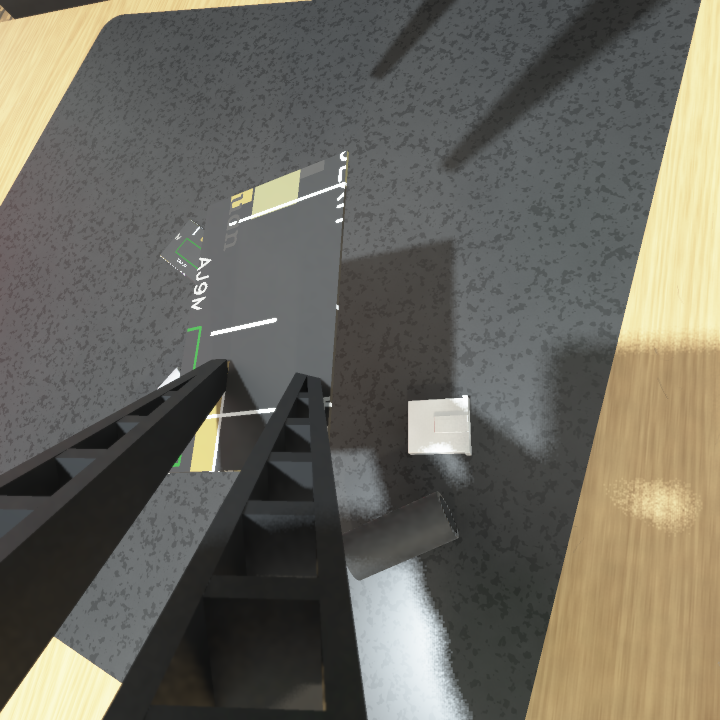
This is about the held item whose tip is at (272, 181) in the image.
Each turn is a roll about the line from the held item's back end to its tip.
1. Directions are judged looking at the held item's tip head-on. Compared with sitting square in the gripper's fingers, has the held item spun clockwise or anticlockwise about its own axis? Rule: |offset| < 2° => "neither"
clockwise

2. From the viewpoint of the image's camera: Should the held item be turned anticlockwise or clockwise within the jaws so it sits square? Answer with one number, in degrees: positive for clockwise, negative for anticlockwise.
30

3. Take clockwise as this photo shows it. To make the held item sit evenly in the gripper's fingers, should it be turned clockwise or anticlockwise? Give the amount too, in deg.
clockwise, 30°
